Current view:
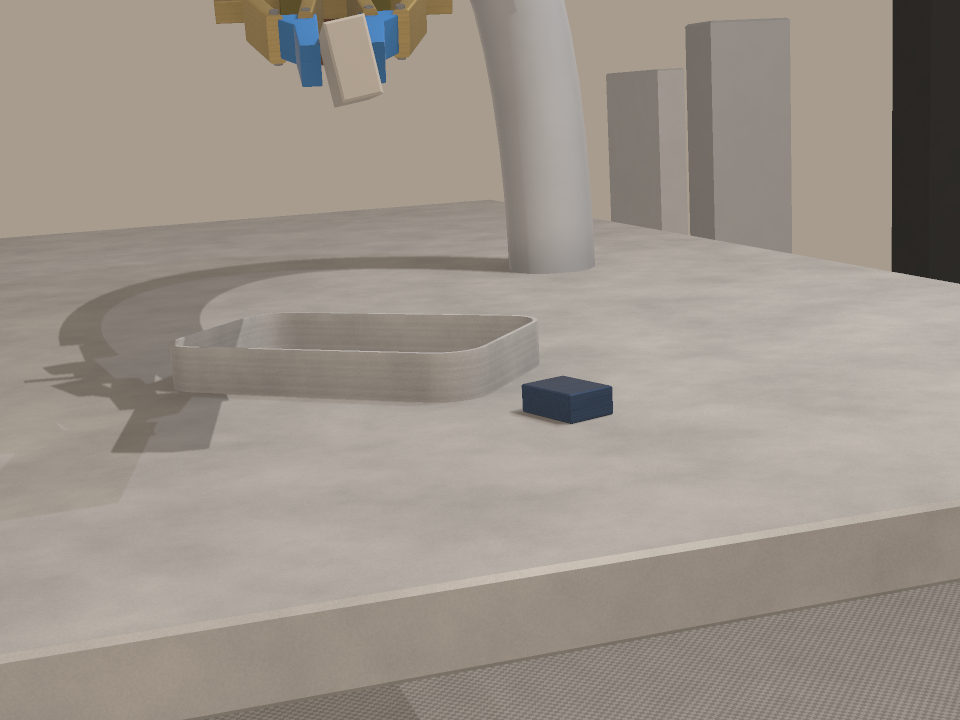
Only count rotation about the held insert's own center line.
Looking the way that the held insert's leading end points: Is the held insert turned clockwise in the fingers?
Yes
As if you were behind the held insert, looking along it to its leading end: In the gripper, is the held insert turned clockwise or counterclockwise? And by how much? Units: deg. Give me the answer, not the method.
10 degrees clockwise
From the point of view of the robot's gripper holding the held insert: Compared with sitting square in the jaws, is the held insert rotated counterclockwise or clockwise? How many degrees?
10 degrees clockwise
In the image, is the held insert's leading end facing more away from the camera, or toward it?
Toward
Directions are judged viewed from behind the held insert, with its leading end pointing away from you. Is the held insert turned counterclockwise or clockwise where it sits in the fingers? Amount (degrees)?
10 degrees clockwise
